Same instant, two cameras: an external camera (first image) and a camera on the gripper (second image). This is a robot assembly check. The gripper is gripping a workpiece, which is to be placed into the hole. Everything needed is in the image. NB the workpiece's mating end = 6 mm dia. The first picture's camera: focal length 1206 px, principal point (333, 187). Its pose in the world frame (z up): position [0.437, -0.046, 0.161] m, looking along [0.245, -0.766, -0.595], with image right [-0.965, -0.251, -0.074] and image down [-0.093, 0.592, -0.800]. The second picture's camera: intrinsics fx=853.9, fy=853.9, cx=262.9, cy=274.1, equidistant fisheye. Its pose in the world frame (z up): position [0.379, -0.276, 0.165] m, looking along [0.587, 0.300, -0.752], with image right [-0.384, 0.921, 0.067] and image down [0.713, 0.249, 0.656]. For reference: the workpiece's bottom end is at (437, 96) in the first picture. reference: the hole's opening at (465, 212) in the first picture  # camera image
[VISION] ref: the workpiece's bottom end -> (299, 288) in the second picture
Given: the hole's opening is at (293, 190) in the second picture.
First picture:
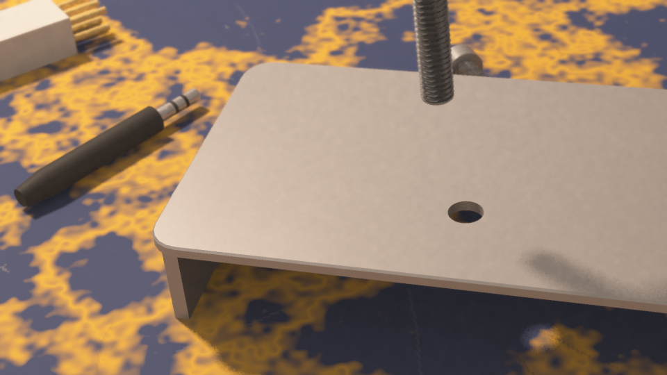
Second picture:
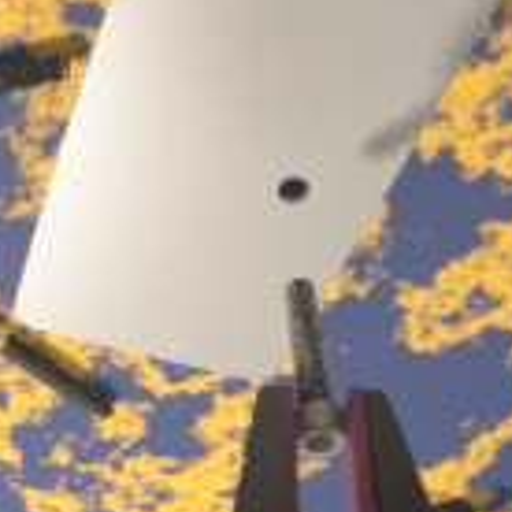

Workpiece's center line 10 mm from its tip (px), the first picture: (433, 47)
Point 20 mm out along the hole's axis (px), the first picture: (464, 122)
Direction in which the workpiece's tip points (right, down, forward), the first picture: [0.12, 0.79, 0.60]
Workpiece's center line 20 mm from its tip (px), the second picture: (310, 369)
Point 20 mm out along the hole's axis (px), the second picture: (303, 251)
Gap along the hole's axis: 25 mm
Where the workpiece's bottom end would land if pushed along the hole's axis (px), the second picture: (287, 207)
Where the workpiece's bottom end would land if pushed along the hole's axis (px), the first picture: (440, 211)
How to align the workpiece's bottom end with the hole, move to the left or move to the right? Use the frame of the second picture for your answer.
Right
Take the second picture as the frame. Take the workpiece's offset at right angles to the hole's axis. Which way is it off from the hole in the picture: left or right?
Left
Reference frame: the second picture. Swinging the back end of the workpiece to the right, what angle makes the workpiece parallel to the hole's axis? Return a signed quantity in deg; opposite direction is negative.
0
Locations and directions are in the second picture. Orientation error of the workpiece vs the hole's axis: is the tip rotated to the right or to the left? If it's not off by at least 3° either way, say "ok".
ok
